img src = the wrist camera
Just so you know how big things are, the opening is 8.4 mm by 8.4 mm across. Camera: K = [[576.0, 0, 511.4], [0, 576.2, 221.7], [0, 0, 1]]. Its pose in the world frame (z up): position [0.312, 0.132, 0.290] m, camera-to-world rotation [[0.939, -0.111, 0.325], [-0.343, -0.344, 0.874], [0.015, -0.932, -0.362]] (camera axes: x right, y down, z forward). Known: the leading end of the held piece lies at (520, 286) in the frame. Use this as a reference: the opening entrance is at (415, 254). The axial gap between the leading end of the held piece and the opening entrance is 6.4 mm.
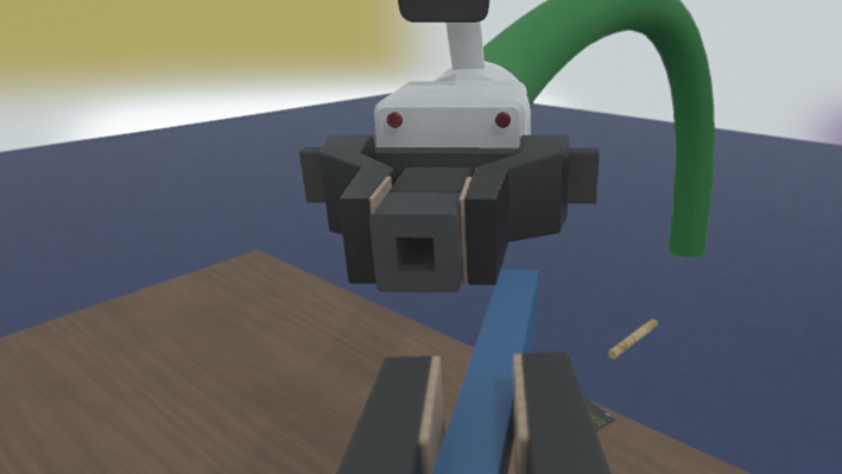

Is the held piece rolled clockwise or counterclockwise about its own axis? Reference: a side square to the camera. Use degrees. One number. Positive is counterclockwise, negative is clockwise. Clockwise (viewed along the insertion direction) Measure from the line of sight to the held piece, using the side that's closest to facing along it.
13
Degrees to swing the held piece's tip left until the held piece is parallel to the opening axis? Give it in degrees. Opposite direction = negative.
6
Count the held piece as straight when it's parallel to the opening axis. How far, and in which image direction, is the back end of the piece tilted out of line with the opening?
6° to the left
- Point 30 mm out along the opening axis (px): (383, 325)
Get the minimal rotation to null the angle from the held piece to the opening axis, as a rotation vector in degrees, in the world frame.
[0, 0, 6]
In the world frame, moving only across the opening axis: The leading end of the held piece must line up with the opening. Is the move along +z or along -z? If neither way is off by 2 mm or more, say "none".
+z
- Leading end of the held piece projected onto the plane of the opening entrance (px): (520, 272)
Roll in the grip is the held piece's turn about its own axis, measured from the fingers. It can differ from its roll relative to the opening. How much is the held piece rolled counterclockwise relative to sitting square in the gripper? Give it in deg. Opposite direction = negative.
0
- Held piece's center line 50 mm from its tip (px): (476, 456)
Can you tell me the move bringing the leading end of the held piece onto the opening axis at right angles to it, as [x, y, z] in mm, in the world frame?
[-22.0, 8.8, 3.9]
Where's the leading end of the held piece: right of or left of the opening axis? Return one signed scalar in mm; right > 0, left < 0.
24.0
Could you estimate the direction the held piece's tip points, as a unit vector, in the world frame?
[0.46, 0.89, 0.00]
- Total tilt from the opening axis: 6°
